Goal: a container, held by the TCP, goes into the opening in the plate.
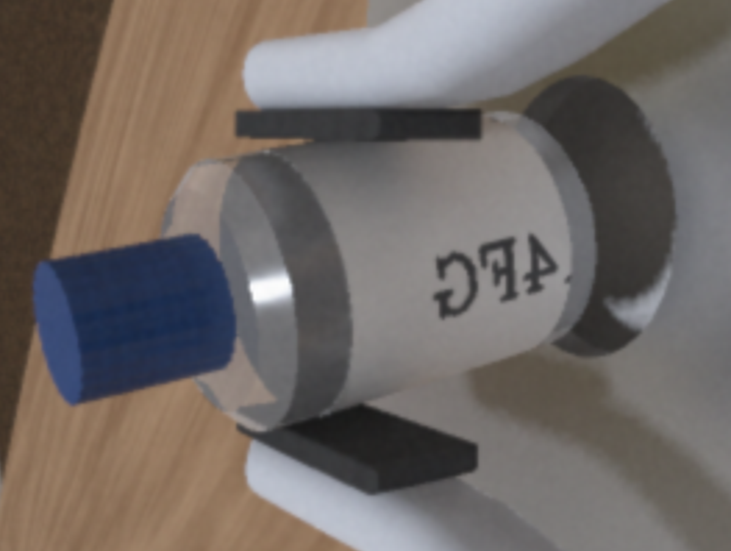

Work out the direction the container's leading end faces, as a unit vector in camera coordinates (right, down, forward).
[0.85, -0.13, 0.50]
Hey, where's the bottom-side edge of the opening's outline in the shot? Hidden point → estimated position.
[585, 357]
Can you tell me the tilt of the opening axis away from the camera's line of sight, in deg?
51°
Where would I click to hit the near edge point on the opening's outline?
[675, 210]
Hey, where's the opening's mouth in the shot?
[578, 217]
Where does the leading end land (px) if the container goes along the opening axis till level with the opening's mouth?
[564, 223]
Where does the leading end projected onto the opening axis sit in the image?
[542, 219]
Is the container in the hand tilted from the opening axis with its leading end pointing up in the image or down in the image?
up
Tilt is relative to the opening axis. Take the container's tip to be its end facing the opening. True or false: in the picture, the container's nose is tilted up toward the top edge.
True
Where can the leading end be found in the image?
[529, 225]
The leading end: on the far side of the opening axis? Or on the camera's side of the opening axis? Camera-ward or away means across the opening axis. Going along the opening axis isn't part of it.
far side
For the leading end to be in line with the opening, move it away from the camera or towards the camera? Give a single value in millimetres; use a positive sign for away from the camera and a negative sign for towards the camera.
-2
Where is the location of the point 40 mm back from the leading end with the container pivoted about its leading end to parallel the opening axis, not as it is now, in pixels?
[97, 247]
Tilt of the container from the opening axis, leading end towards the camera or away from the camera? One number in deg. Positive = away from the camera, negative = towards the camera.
3
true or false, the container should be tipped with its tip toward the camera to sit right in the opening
true
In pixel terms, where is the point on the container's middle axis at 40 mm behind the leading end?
[114, 321]
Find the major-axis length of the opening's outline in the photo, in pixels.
282 px
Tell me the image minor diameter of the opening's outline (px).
177 px
